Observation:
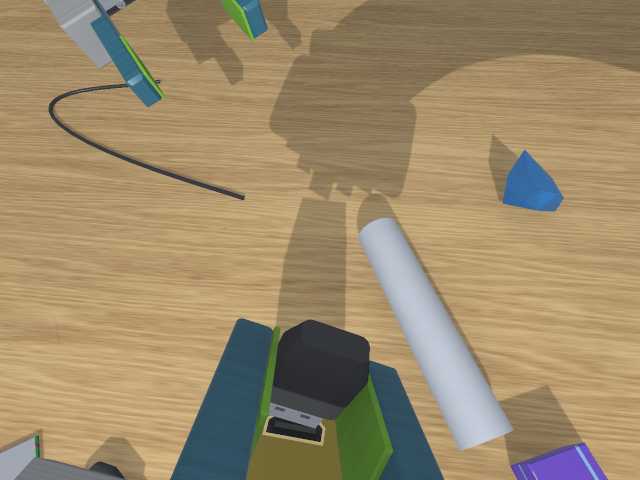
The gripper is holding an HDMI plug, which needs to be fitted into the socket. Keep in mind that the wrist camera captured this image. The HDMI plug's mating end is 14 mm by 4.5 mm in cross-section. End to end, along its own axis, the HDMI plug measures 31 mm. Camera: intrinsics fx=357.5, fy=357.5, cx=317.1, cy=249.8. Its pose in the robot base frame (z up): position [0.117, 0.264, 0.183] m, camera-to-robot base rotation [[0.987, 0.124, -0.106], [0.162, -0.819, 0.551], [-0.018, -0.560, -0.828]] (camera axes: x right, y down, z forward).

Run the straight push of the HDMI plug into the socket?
No. Tilt the HDMI plug's back end 20° left and 8° down in the image, pivoting on its leading end. Move the HDMI plug 0.001 m right. Then push it straight in.
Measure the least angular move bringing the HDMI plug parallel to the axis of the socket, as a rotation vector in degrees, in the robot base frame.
[11, -18, 2]
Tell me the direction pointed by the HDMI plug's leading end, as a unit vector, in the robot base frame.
[-0.31, -0.30, -0.90]
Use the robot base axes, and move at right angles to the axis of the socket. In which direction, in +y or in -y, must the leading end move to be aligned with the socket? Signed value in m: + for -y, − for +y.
0.000
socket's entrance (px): (295, 426)
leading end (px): (289, 411)
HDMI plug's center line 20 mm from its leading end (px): (316, 369)
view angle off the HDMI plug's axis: 29°
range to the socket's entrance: 10.7 cm
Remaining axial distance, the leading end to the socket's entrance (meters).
Hard to tell from nearly end-on: roughly 0.007 to 0.018 m. A look from the side would help.
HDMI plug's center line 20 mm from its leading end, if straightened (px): (283, 380)
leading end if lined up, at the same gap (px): (292, 412)
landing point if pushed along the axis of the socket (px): (291, 425)
